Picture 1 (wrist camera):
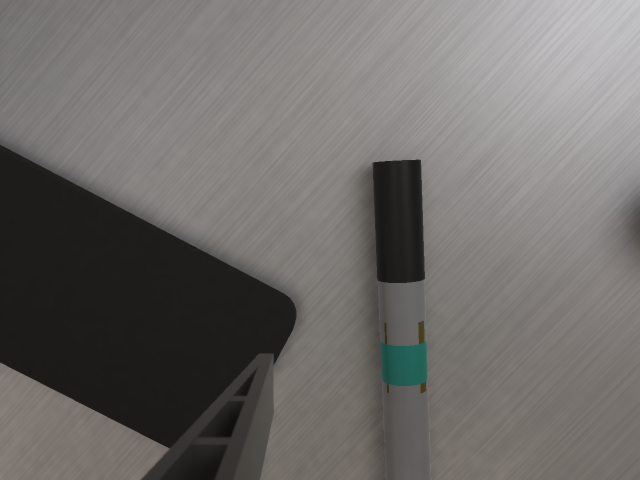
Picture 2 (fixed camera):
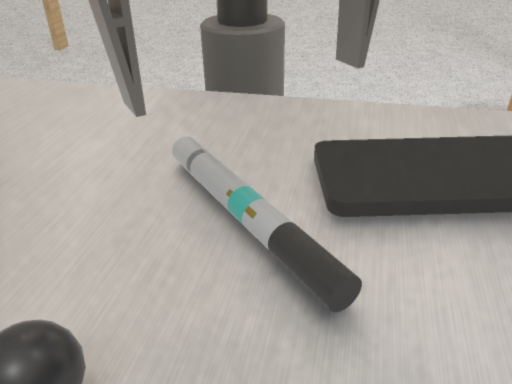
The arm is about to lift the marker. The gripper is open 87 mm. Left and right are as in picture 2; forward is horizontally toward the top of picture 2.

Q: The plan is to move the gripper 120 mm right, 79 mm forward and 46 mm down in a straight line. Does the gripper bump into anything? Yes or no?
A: No
